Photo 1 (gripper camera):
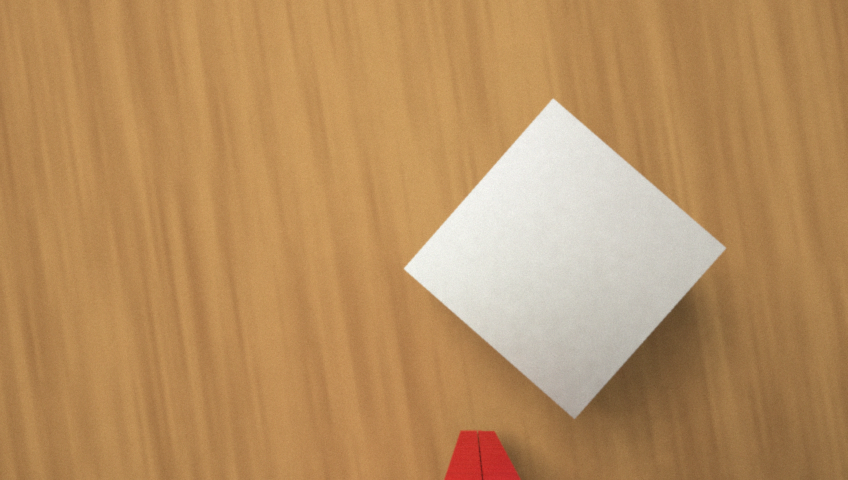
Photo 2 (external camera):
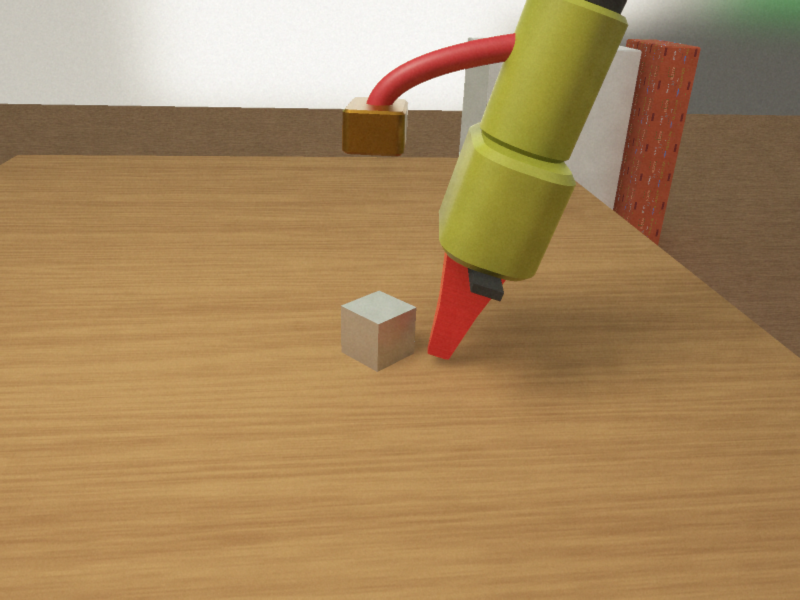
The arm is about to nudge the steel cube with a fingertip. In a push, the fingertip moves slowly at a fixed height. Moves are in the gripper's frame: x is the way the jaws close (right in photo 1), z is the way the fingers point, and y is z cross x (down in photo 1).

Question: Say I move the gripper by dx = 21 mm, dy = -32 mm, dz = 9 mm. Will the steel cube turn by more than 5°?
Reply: Yes
